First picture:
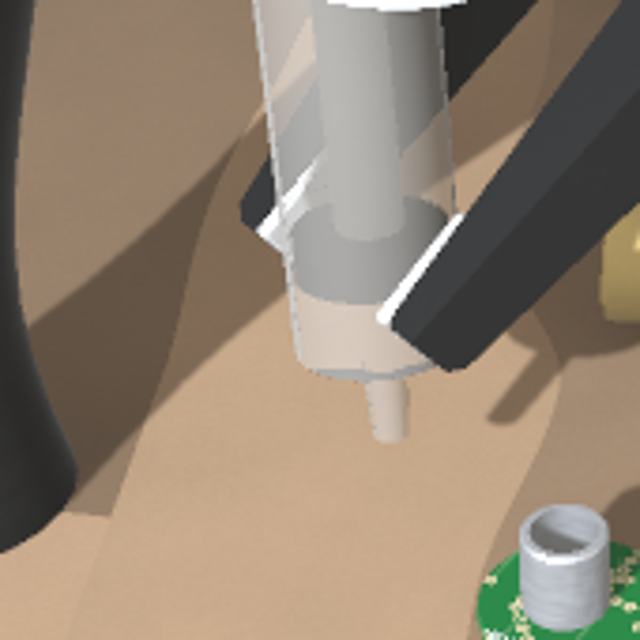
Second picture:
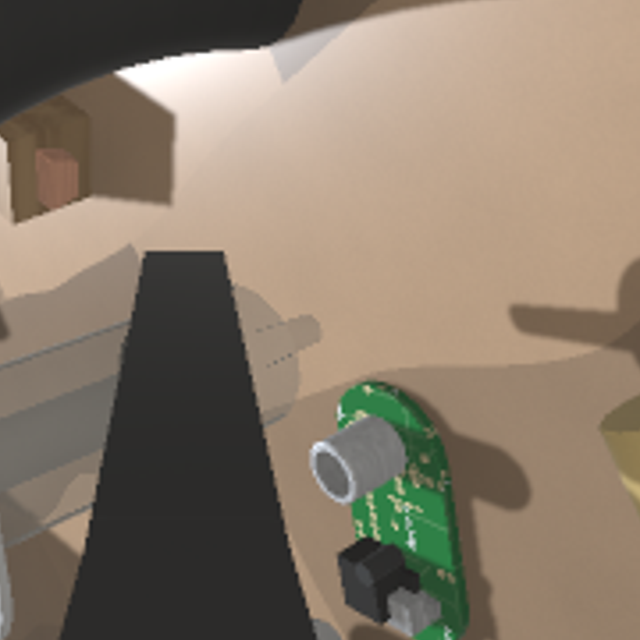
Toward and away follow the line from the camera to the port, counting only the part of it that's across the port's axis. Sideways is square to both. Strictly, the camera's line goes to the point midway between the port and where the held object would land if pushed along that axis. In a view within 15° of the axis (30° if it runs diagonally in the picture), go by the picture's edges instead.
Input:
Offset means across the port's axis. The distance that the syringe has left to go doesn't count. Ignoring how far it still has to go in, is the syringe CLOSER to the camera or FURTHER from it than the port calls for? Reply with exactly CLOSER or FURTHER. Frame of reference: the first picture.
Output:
FURTHER
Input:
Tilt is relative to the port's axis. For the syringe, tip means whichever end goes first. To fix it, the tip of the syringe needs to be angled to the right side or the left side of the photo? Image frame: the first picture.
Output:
It needs to be angled to the left side.
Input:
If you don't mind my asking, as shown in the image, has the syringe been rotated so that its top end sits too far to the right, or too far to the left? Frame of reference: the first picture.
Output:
Its top end sits 2° too far to the left.
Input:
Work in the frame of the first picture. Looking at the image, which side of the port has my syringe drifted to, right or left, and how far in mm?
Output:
Left, 21 mm
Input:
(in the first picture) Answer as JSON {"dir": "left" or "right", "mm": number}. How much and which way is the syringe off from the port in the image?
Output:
{"dir": "left", "mm": 21}
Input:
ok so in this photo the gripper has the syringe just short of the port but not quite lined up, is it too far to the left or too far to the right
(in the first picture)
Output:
too far to the left
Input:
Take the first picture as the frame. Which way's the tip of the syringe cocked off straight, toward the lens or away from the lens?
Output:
Toward
